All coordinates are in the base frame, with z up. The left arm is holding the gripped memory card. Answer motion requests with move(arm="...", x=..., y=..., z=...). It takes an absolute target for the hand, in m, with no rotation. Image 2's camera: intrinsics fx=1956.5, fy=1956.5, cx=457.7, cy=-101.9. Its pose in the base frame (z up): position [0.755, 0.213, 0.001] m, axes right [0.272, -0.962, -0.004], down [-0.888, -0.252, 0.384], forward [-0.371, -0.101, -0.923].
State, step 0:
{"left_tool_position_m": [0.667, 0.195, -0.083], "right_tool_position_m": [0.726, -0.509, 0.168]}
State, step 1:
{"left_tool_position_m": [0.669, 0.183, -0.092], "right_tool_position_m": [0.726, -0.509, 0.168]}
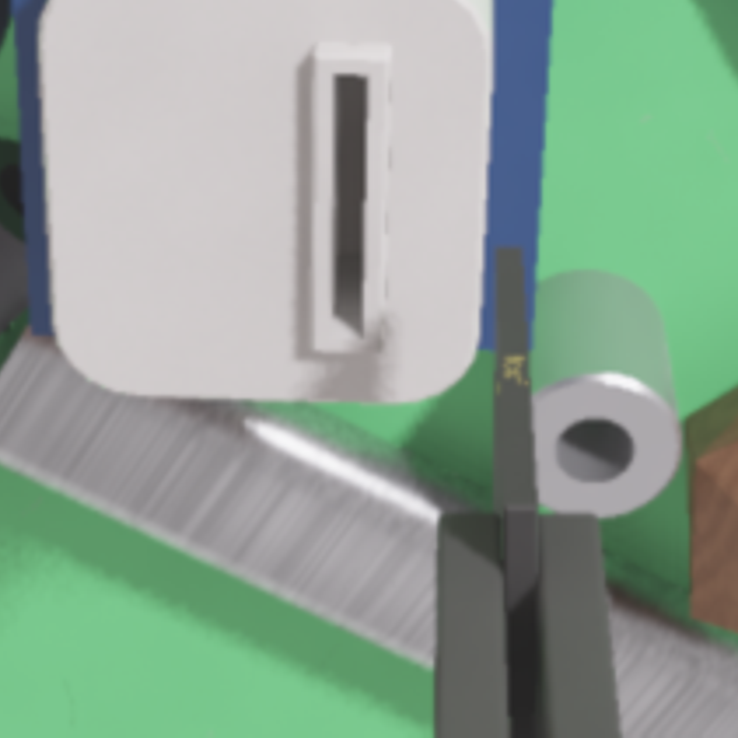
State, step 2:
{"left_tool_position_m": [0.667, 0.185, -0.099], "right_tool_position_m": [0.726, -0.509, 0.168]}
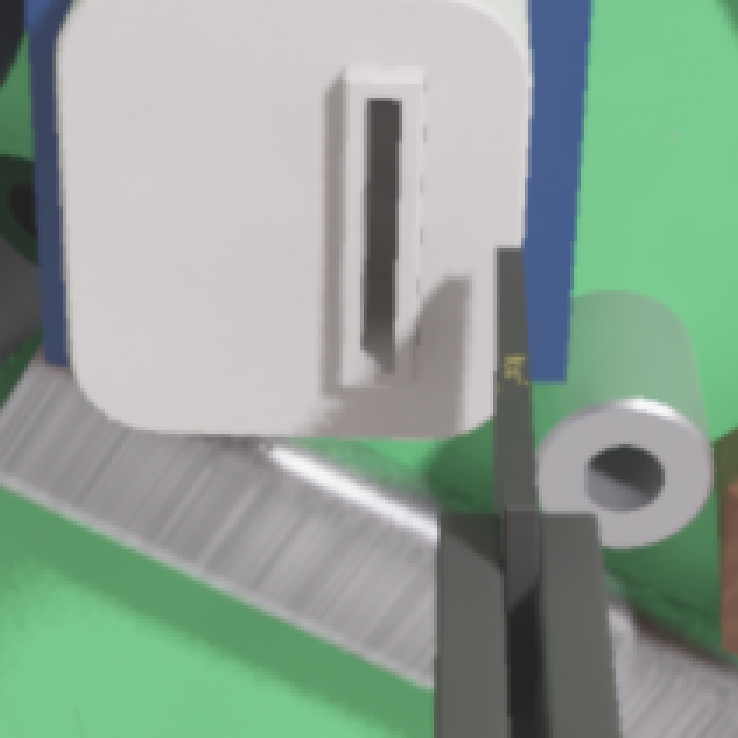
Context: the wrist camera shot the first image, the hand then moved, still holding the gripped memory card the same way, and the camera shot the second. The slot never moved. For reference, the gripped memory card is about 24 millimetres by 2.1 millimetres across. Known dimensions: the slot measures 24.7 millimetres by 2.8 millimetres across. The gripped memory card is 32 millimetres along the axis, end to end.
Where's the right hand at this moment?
[0.726, -0.509, 0.168]
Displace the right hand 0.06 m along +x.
move(arm="right", x=0.786, y=-0.509, z=0.168)
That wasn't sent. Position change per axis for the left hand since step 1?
[-0.002, 0.002, -0.007]
